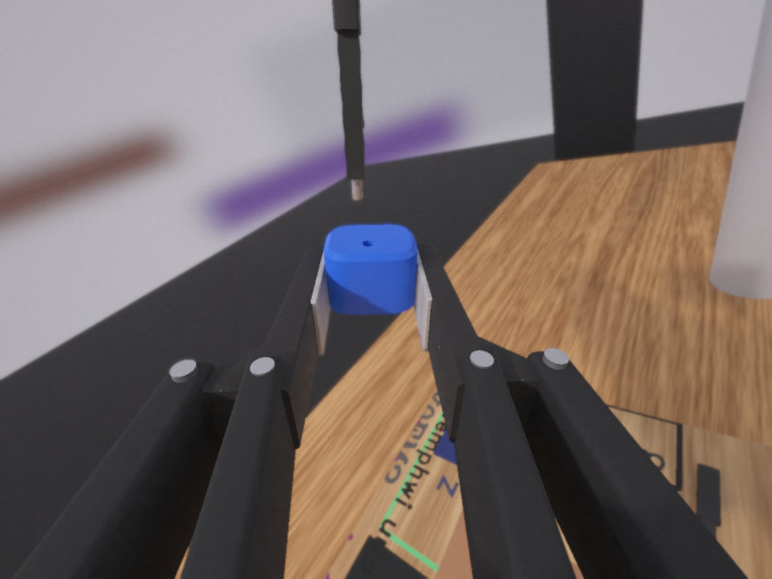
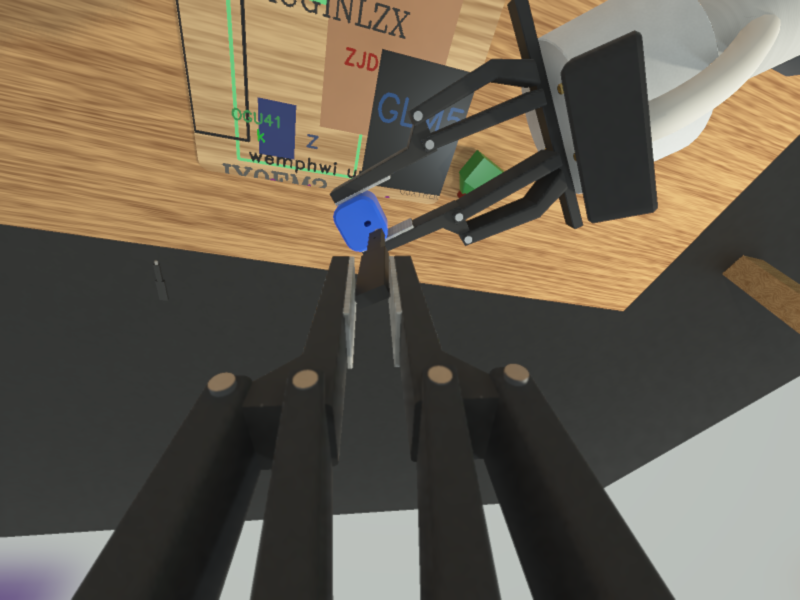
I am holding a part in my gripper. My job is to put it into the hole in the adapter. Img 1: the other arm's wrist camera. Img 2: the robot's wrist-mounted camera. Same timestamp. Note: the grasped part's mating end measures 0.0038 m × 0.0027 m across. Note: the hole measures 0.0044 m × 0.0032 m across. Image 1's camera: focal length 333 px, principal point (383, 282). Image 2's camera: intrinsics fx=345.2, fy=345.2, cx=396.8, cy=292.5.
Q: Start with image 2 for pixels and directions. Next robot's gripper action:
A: Move the part 0.61 cm left. Then push it straight in.
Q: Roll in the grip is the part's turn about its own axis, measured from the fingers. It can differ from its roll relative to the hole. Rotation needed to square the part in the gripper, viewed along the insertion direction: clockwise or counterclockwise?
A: Clockwise
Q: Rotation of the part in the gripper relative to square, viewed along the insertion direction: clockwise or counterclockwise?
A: Counterclockwise
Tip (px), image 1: (357, 198)
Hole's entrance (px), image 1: (368, 243)
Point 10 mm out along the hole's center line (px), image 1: (367, 212)
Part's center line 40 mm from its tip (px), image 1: (347, 12)
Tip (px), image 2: (377, 231)
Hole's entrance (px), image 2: (367, 223)
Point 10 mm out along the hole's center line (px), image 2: (366, 228)
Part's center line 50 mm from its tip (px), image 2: (374, 267)
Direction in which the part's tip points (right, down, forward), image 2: [-0.03, -0.45, 0.89]
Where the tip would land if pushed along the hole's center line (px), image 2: (378, 223)
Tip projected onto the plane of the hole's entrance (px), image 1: (360, 251)
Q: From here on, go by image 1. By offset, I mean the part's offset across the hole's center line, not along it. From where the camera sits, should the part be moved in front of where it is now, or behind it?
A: behind
